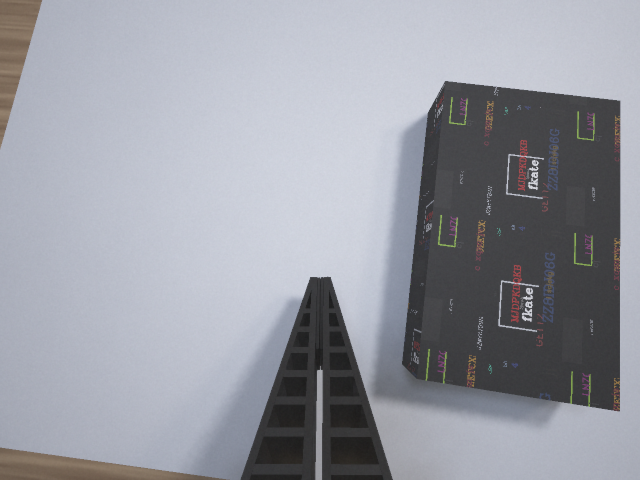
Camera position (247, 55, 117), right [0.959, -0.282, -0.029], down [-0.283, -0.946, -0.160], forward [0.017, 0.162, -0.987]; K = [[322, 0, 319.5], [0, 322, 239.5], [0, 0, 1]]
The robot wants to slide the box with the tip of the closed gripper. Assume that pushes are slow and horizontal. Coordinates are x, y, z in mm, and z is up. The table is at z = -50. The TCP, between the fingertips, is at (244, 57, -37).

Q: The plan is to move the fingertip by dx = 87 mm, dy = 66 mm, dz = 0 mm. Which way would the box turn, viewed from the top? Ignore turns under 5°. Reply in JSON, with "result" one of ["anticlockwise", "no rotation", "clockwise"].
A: {"result": "clockwise"}
